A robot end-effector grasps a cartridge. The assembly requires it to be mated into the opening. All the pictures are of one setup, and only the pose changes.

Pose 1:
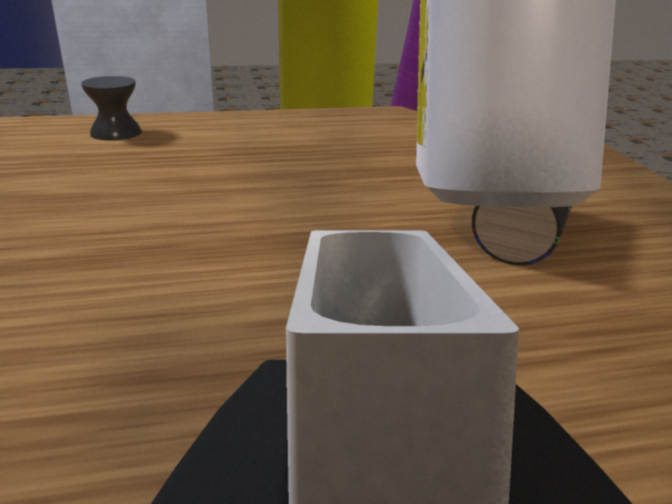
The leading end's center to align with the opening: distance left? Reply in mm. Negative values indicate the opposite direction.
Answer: 13.1
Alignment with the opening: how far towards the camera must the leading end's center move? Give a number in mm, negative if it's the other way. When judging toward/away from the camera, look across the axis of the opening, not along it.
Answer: -1.7
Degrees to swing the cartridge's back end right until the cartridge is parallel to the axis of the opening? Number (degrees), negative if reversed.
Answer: 0
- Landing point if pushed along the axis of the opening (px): (477, 269)

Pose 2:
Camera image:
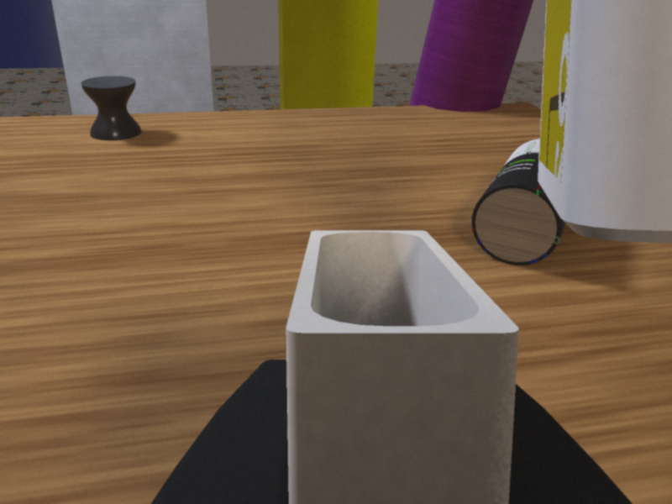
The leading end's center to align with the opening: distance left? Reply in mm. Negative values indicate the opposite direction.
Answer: 29.9
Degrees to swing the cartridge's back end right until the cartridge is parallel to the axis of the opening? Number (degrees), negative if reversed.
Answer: 1
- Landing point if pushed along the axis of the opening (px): (603, 264)

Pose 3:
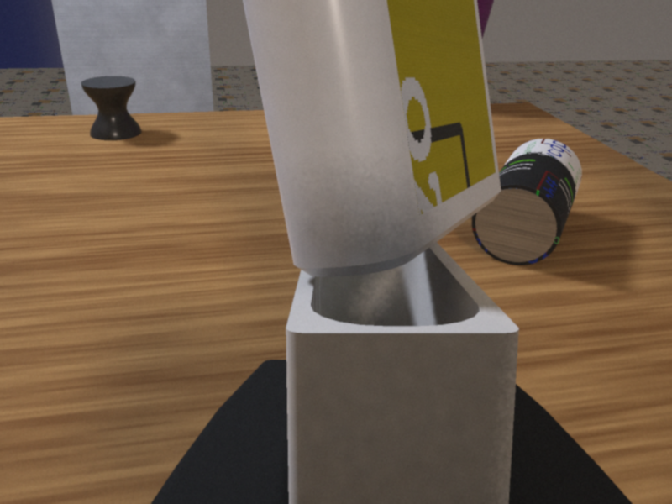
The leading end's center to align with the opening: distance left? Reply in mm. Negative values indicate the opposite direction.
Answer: 5.3
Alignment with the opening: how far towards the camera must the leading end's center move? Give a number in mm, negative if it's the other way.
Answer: 8.7
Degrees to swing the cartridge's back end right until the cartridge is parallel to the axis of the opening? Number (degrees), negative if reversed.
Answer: 10
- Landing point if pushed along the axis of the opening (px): (417, 252)

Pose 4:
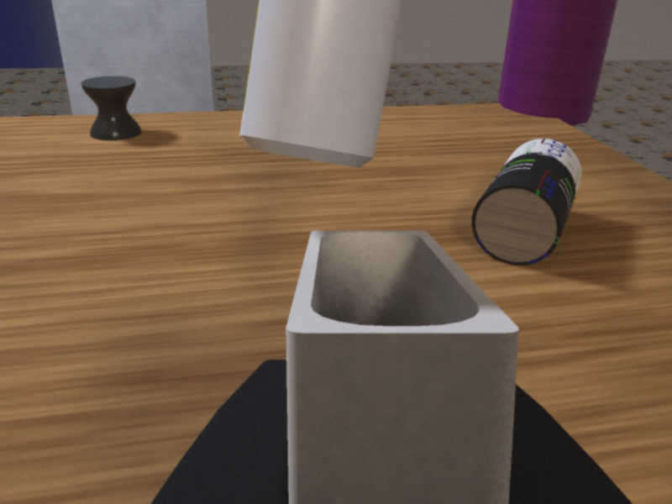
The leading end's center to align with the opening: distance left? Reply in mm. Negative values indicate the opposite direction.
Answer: -12.9
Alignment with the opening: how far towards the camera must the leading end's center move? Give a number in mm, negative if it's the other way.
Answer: 11.5
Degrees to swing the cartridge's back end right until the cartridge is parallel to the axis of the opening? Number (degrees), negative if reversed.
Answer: -10
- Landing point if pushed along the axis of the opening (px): (292, 248)

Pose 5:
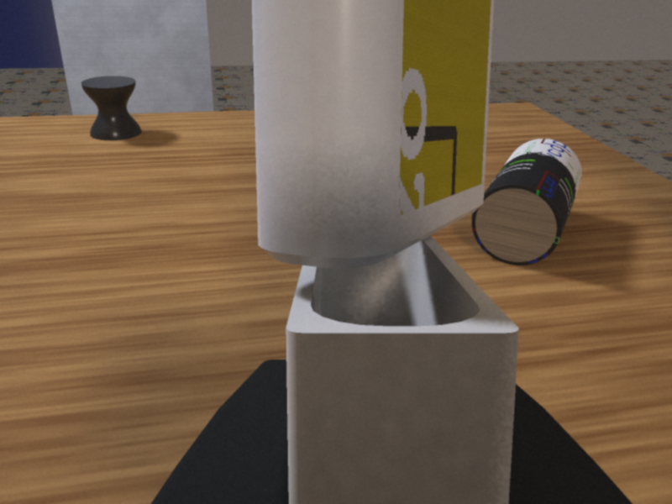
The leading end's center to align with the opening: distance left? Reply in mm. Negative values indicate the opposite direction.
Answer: 1.8
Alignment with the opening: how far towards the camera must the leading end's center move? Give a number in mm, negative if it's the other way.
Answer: 4.5
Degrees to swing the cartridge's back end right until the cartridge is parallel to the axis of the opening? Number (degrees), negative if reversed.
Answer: 0
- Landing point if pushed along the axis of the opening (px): (392, 257)

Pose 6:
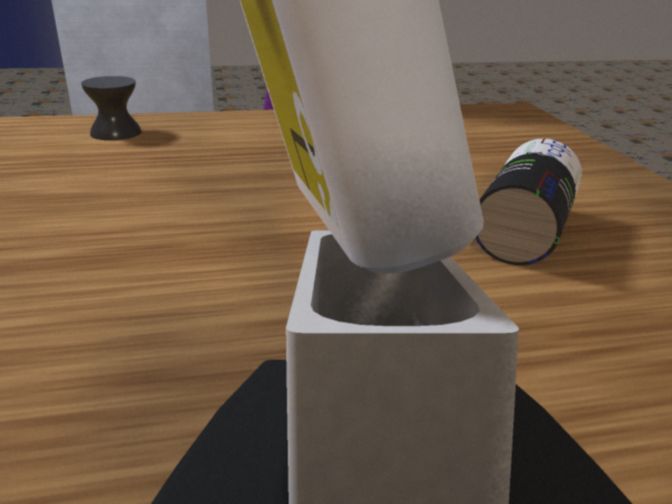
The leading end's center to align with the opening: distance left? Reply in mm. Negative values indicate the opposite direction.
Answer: -1.3
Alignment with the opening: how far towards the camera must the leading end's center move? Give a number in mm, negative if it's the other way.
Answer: 7.5
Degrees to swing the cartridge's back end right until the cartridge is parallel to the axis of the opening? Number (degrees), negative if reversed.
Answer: 15
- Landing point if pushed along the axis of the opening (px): (371, 253)

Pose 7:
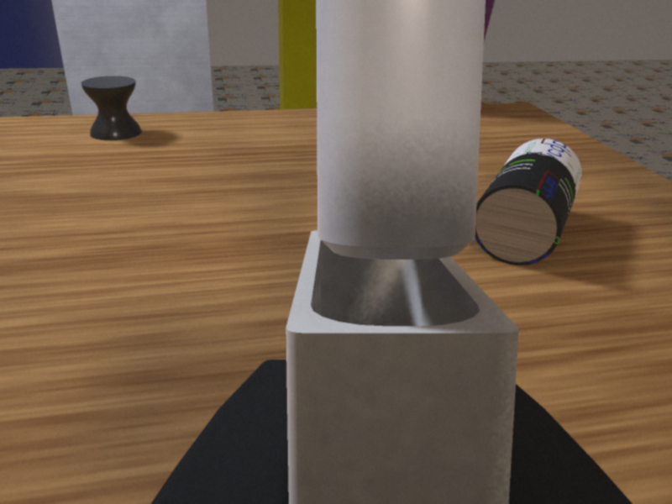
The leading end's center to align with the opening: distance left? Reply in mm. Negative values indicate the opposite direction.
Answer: 0.0
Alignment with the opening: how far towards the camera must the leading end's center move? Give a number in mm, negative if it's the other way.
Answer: 0.0
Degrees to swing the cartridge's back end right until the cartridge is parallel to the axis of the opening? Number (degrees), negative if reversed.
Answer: 0
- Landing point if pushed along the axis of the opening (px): (379, 263)

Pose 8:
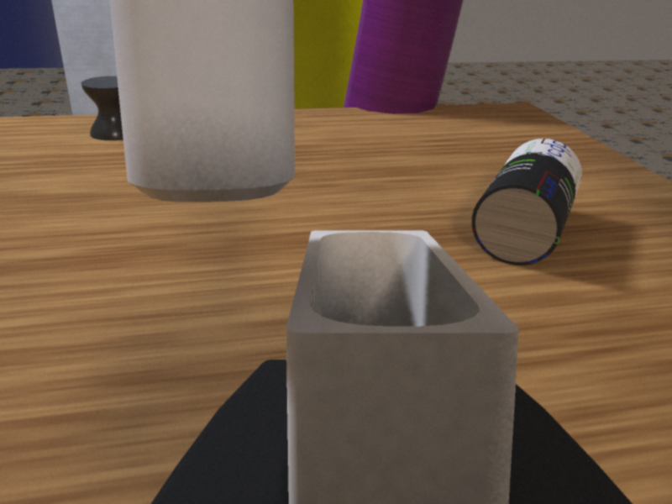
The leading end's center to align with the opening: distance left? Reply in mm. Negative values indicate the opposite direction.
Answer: -21.4
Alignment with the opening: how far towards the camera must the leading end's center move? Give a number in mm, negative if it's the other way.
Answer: -1.0
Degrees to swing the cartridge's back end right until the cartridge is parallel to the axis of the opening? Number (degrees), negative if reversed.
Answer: 0
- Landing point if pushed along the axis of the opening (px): (223, 266)
